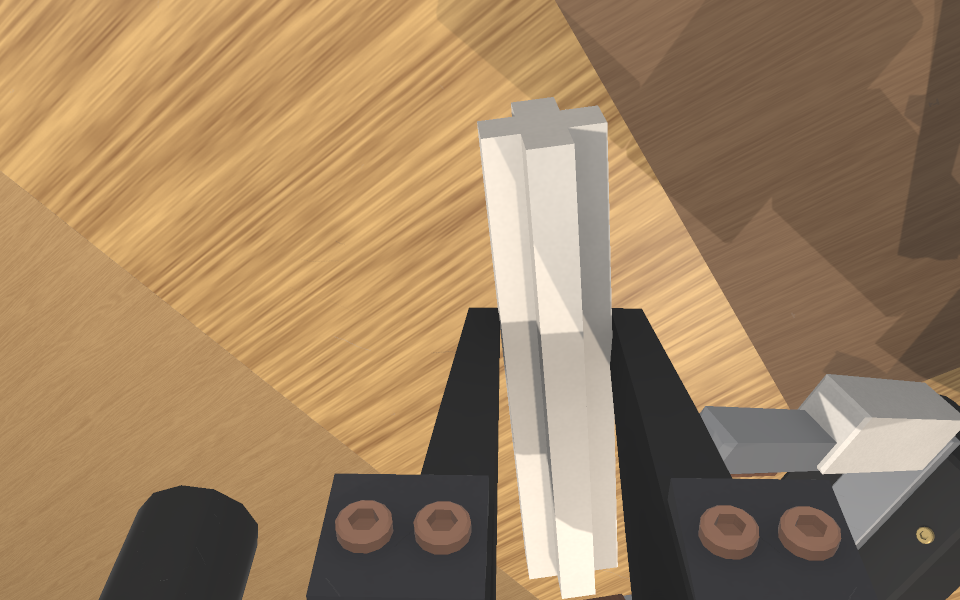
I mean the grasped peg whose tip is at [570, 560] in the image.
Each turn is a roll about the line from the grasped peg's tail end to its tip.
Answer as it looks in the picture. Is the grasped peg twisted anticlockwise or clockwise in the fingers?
anticlockwise
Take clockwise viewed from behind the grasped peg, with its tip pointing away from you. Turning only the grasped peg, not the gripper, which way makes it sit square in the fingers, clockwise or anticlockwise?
clockwise
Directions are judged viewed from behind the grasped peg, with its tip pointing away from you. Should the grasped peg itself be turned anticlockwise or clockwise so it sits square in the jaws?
clockwise
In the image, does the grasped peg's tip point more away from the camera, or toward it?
away
